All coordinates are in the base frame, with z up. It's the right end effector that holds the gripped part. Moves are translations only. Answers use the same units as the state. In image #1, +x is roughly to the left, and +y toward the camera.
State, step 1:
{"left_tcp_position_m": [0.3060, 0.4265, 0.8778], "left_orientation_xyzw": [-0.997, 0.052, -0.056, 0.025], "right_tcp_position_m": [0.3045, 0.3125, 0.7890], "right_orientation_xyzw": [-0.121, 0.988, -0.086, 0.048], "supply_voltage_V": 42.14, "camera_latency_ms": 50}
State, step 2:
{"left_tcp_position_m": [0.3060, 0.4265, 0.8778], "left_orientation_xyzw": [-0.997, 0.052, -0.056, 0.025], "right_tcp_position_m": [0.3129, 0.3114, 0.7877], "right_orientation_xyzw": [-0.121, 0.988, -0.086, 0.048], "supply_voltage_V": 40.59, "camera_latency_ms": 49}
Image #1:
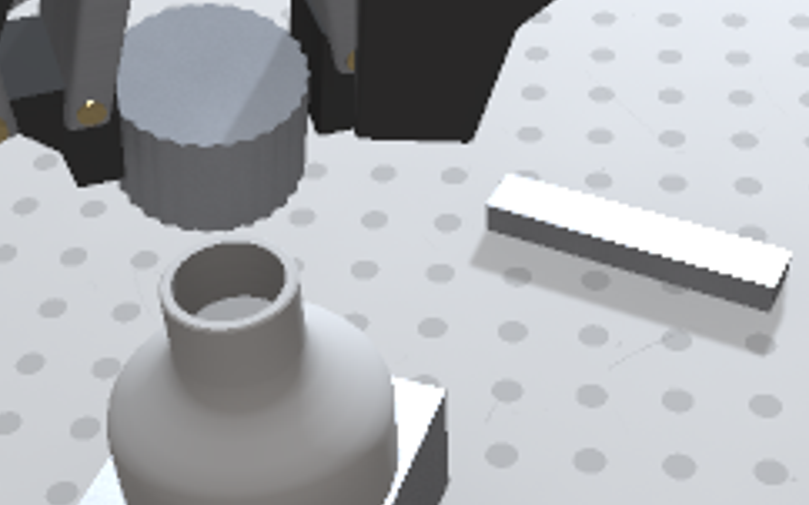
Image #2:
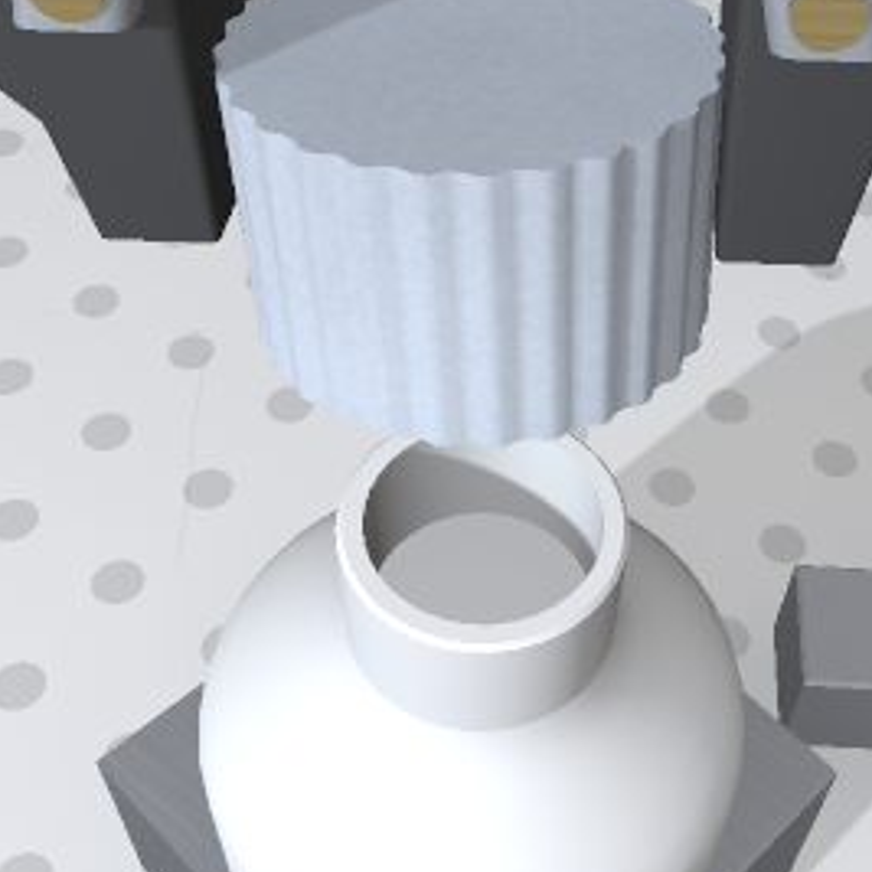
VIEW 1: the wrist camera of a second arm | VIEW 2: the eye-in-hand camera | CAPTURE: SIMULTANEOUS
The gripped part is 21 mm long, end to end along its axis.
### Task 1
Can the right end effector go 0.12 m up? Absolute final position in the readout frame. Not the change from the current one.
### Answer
[0.3129, 0.3114, 0.9077]
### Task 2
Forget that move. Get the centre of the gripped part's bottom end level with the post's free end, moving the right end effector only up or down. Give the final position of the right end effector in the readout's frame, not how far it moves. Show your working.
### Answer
Now at [0.3129, 0.3114, 0.7877]
Move by [0.0000, 0.0000, -0.0295]
x: 0.3129 + 0.0000 = 0.3129
y: 0.3114 + 0.0000 = 0.3114
z: 0.7877 - 0.0295 = 0.7582
So: [0.3129, 0.3114, 0.7582]
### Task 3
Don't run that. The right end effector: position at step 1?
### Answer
[0.3045, 0.3125, 0.7890]
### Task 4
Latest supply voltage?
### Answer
40.59 V
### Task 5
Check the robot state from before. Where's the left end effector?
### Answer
[0.3060, 0.4265, 0.8778]
